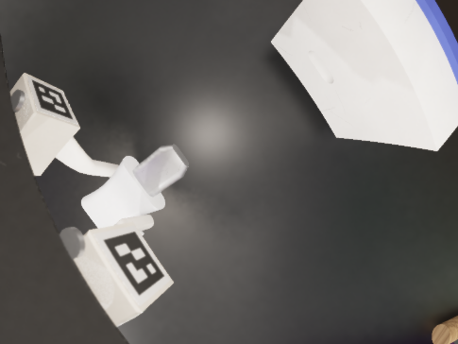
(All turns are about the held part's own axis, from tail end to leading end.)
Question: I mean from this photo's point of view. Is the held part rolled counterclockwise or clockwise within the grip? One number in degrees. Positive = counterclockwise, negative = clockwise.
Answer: 17
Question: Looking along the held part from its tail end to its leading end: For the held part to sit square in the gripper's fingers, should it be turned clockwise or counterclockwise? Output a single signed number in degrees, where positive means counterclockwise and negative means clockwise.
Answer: 17
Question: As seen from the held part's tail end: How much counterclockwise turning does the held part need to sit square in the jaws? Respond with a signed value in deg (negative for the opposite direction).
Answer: 17
